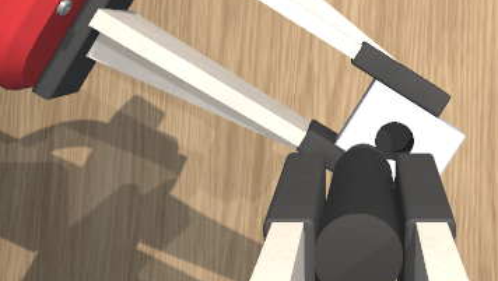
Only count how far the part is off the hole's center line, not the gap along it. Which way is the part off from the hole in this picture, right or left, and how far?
Left, 9.8 mm

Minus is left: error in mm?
-9.8 mm

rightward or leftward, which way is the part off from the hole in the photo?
leftward

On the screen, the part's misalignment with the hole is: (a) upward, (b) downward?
(b) downward

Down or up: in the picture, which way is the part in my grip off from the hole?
down

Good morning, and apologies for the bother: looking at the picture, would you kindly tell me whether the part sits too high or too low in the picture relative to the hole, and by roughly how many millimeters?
Too low, by 1.6 mm
